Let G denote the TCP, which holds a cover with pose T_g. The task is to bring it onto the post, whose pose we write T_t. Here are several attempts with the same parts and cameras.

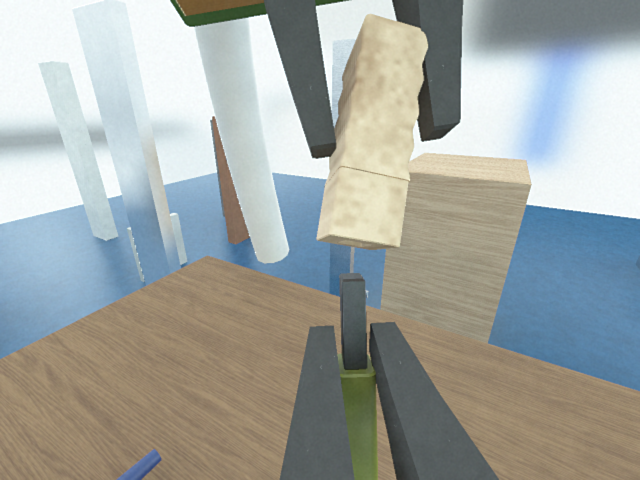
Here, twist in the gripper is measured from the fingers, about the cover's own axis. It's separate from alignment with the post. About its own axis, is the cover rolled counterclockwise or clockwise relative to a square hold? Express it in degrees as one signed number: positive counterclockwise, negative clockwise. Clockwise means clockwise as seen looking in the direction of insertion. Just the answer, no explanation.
12

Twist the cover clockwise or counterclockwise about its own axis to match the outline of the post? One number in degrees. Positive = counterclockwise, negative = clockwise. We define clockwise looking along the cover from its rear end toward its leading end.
-9

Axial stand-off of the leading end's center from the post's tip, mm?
10.0 mm

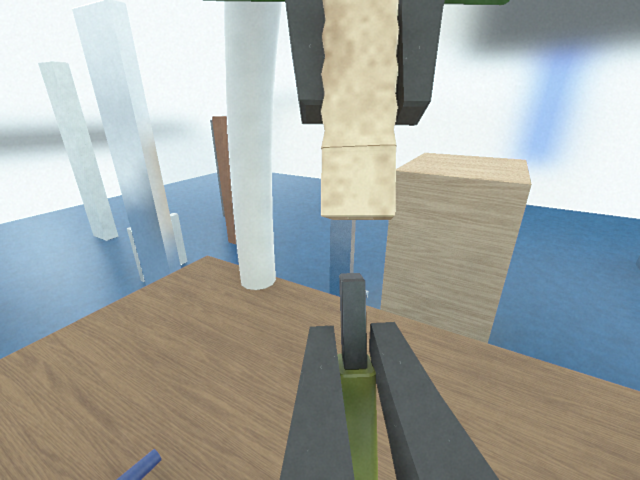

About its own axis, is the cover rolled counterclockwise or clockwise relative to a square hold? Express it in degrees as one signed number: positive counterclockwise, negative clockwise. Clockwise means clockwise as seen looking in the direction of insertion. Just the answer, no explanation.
-11

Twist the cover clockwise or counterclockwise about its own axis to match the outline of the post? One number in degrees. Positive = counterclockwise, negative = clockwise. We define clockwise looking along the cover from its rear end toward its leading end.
11

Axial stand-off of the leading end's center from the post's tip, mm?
16.9 mm

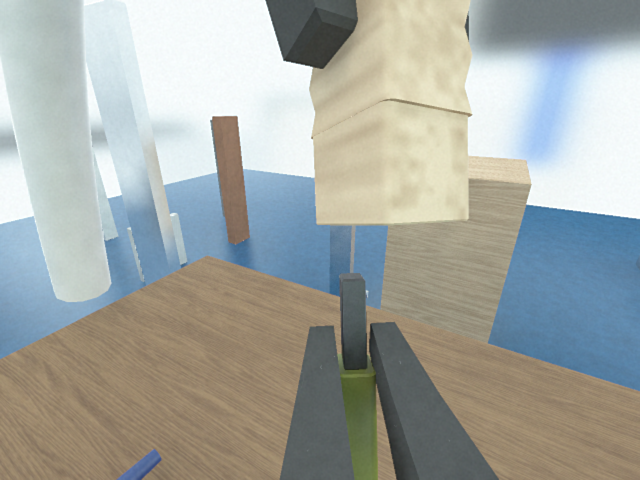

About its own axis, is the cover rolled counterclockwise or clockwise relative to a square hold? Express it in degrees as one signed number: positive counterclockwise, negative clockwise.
0

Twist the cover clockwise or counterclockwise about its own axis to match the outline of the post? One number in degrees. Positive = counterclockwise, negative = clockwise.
-29

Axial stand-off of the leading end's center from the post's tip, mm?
16.3 mm

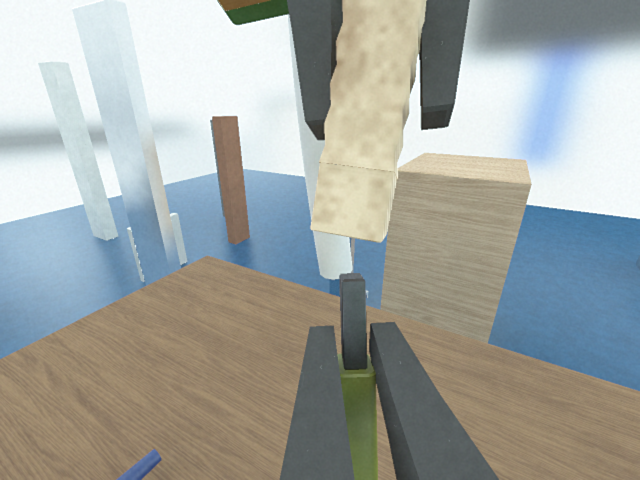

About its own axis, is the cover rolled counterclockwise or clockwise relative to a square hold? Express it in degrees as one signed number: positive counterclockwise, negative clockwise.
0

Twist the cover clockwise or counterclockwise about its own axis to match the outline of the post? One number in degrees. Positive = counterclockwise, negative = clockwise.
16

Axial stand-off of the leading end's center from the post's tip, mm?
13.0 mm

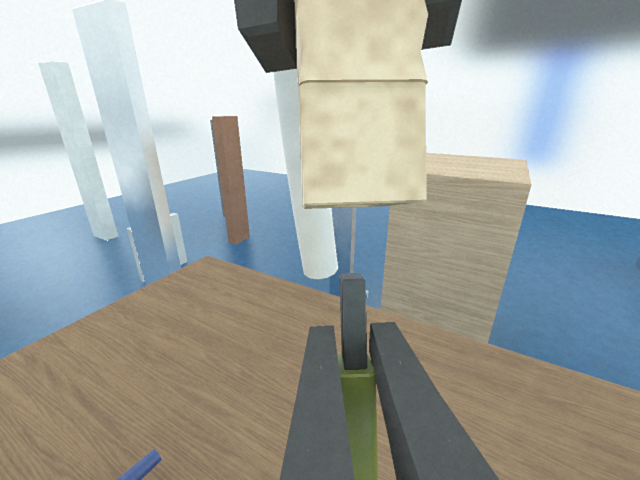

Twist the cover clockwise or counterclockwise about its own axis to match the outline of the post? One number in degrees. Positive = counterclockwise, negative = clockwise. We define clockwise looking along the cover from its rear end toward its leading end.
-4

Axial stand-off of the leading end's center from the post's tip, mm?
19.6 mm

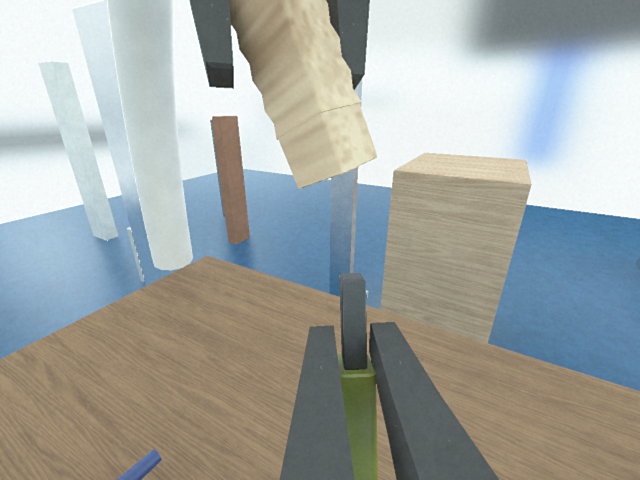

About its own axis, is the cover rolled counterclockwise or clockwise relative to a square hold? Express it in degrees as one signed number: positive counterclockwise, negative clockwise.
28

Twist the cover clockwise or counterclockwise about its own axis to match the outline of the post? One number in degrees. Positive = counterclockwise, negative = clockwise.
-43

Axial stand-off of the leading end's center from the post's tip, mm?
31.5 mm

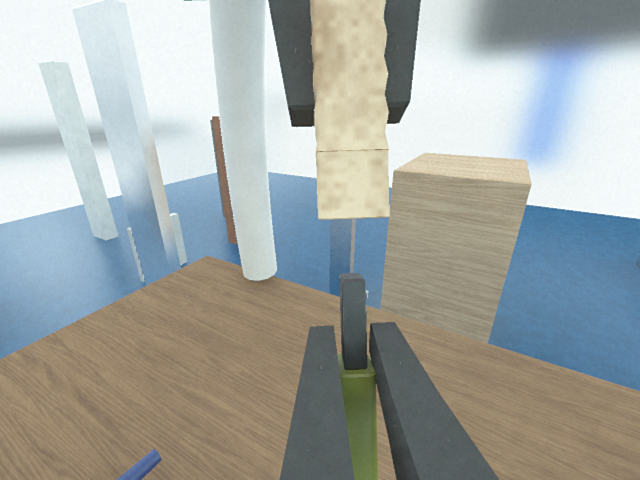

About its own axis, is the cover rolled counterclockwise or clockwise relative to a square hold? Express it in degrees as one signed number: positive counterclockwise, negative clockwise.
0

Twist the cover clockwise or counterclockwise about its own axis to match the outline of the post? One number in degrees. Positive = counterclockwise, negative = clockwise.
0

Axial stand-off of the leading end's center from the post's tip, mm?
17.0 mm
